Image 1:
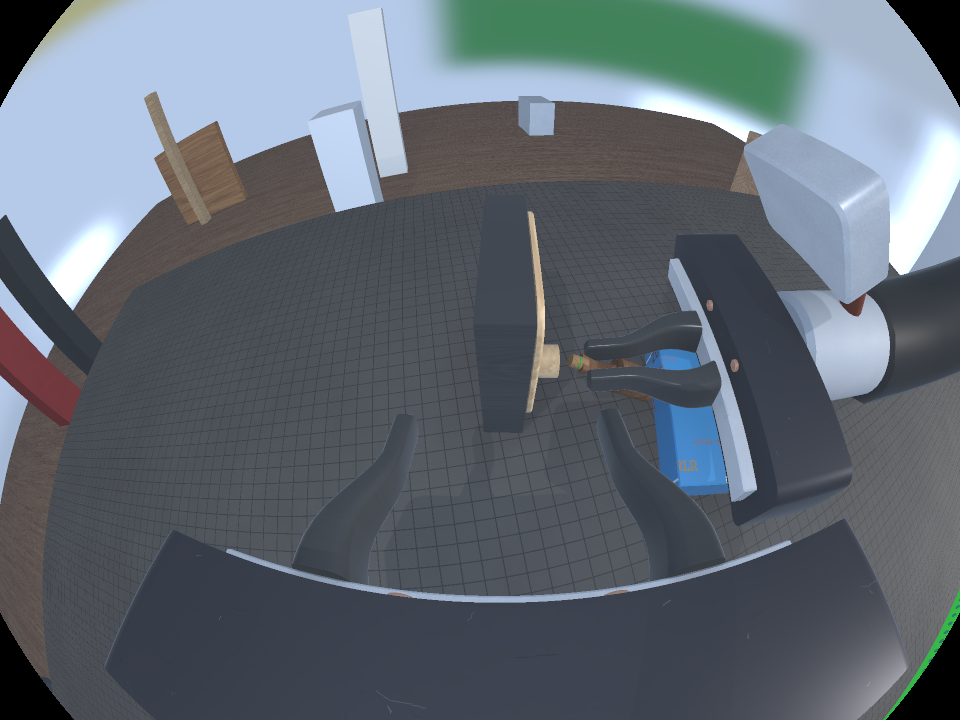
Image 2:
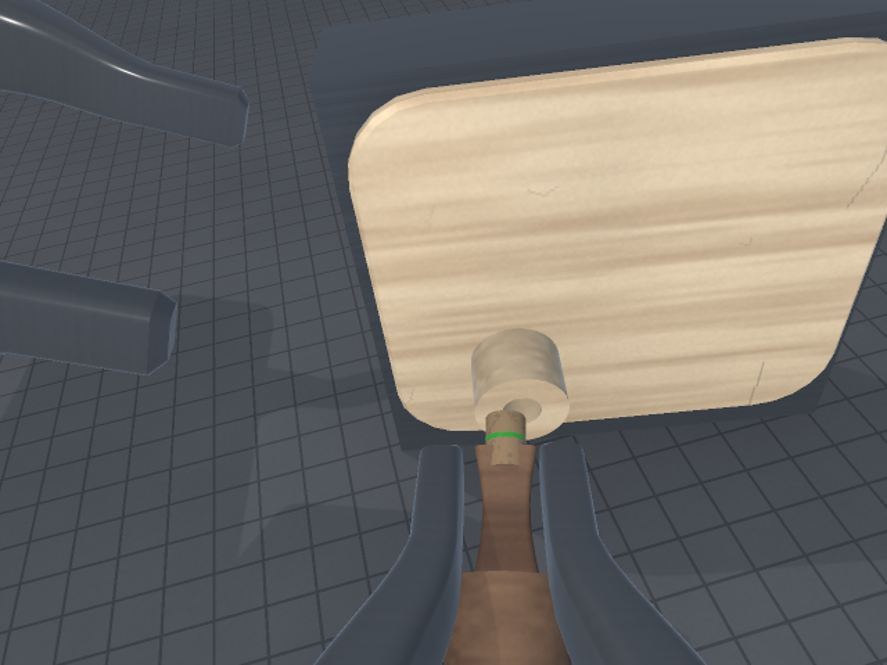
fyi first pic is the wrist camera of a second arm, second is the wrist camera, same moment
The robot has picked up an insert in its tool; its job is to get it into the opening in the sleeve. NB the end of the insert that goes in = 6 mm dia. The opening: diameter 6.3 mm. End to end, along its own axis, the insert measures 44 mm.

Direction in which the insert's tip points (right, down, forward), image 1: [-0.95, -0.28, -0.14]
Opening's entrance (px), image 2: [522, 411]
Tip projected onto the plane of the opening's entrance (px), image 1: [559, 359]
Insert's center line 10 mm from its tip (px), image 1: [589, 366]

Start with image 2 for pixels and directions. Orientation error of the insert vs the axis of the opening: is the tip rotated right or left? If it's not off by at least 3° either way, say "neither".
Right

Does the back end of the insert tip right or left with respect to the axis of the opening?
Left
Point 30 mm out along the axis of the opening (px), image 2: [547, 588]
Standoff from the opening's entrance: 5 mm
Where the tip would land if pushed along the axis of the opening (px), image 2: [502, 392]
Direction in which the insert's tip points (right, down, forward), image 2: [0.03, -0.89, 0.46]

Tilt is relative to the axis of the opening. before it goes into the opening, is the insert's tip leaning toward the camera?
yes

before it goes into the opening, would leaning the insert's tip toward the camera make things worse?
yes
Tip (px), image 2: [505, 417]

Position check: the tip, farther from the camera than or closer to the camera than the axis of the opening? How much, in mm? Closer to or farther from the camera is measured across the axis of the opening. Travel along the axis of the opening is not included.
5 mm closer

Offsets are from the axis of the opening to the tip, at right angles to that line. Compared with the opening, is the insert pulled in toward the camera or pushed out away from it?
Pulled in
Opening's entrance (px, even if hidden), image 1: [557, 361]
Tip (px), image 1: [570, 360]
